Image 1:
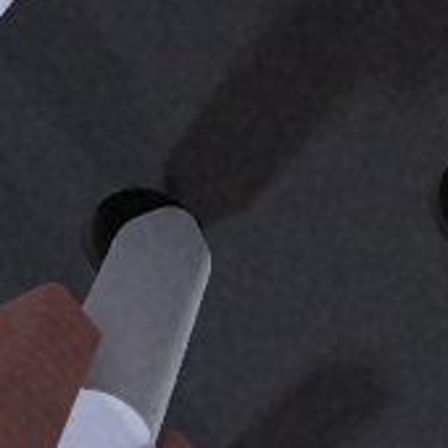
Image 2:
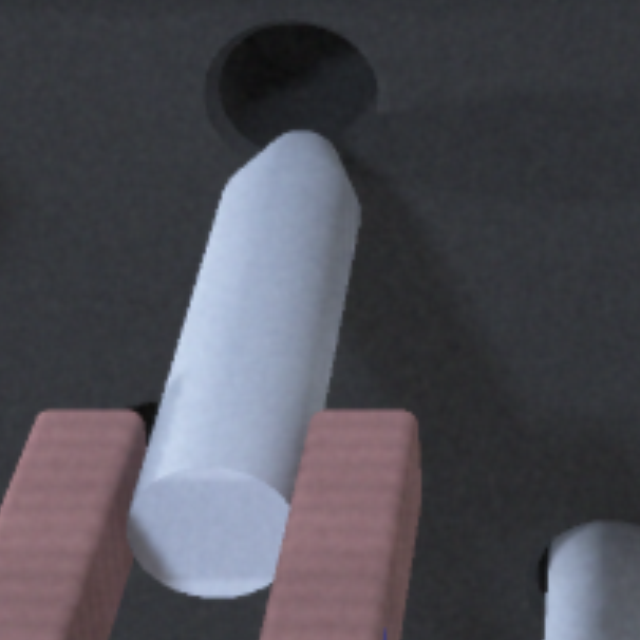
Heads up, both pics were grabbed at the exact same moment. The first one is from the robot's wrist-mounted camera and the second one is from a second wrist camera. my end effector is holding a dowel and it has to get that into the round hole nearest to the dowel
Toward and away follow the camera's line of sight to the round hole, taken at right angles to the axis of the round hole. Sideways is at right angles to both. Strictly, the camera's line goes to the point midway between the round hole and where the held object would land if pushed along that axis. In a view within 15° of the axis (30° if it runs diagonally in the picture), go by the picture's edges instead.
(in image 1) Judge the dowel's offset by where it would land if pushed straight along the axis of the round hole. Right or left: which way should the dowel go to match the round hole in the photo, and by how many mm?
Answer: Left, 2 mm

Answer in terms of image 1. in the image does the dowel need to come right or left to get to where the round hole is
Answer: left

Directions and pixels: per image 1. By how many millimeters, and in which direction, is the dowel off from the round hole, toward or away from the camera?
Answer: 4 mm toward the camera
